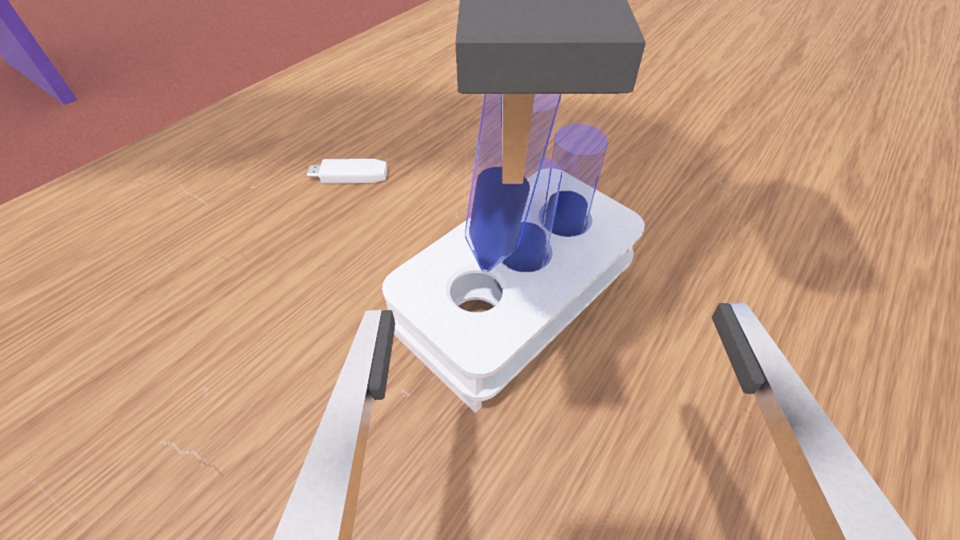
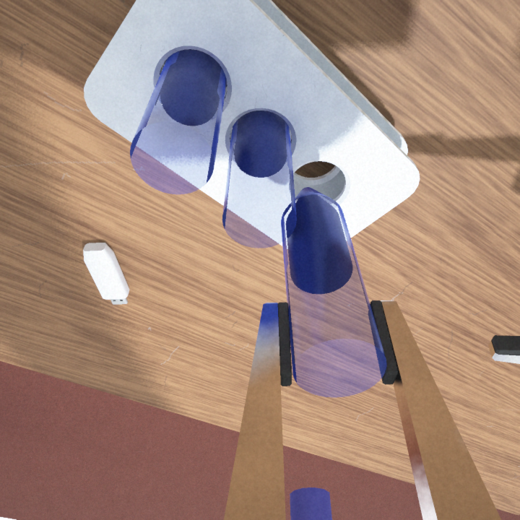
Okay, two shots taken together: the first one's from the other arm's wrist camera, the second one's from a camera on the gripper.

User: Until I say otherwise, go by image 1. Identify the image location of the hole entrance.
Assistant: [476, 288]
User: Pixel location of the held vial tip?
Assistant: [485, 267]
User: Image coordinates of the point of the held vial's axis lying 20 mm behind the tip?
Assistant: [494, 226]
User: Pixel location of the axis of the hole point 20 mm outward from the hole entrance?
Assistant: [476, 249]
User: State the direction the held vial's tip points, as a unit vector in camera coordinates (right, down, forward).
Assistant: [-0.12, 0.63, 0.77]
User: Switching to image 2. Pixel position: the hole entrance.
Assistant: [317, 188]
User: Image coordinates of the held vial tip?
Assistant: [307, 193]
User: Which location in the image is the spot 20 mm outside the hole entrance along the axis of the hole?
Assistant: [323, 228]
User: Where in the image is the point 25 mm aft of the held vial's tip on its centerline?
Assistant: [315, 241]
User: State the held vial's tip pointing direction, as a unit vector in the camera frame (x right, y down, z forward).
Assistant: [-0.01, -0.62, 0.78]
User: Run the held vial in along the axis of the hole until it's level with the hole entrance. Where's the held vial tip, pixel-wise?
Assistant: [305, 180]
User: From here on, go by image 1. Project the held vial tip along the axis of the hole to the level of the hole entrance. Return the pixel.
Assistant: [485, 279]
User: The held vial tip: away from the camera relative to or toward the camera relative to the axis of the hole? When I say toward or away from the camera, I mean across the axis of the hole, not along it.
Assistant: away
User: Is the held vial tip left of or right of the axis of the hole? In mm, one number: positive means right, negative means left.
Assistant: 3.0
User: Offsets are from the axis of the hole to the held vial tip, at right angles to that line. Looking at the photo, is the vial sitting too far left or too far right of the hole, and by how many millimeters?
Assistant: Too far right, 3.0 mm
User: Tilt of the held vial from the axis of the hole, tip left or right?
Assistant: left
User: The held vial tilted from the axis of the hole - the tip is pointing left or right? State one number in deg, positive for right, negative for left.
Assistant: -6
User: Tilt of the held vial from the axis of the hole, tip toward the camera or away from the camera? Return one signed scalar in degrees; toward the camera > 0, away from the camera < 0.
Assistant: -1
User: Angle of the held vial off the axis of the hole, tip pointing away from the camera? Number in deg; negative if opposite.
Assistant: 1
